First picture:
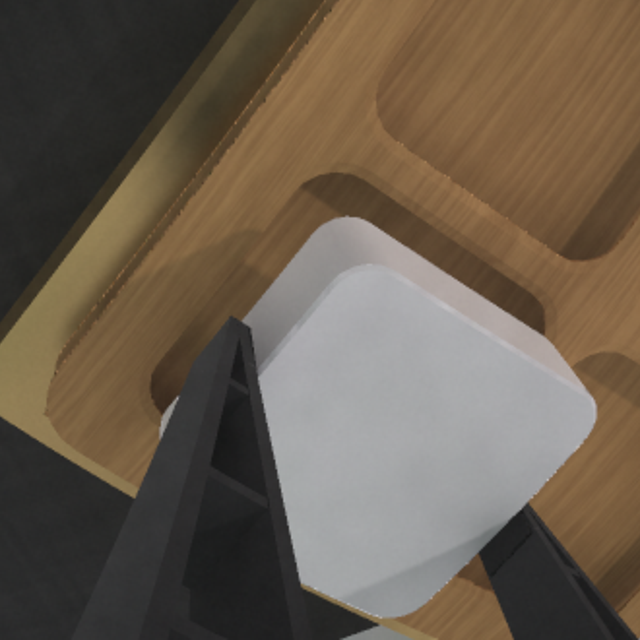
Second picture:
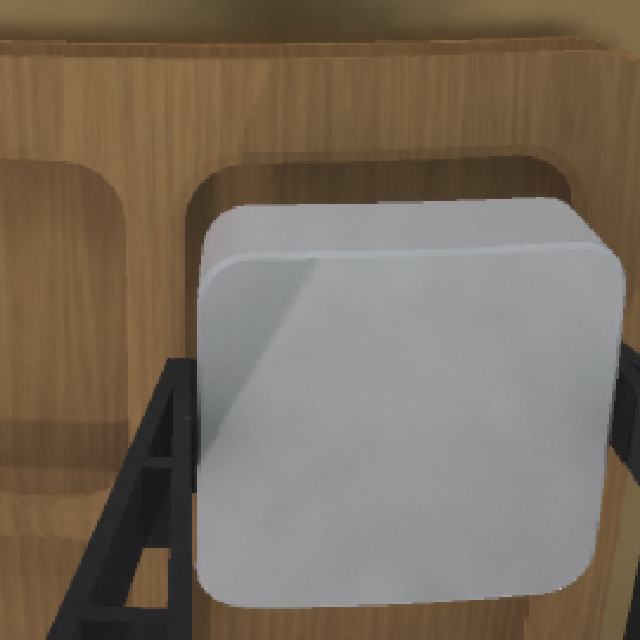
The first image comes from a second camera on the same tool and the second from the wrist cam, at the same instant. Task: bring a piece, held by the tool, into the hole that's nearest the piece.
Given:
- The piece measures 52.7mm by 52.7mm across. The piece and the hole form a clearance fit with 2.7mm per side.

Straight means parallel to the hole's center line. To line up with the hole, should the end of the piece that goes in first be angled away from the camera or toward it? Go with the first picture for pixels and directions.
away
